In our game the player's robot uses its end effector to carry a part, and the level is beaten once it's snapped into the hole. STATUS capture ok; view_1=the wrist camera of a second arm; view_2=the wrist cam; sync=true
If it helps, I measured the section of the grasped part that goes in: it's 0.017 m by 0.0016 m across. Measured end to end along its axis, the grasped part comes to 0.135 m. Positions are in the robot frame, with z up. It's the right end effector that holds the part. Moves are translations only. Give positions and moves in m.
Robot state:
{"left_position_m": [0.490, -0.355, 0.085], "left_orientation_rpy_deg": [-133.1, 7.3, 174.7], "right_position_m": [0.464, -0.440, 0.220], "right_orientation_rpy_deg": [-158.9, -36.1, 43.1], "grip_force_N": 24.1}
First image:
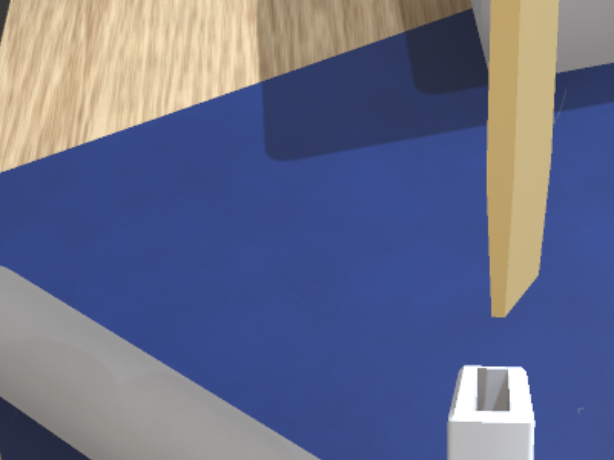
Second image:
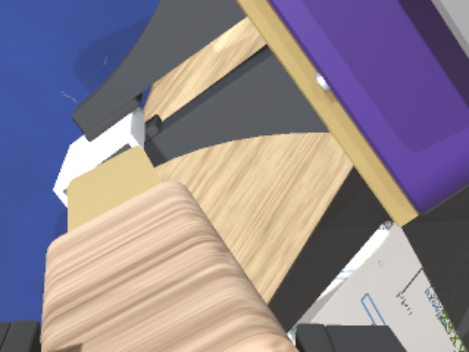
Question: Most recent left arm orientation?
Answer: [-133.1, 7.3, 174.7]
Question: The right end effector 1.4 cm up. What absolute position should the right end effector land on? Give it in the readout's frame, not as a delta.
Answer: [0.464, -0.440, 0.234]
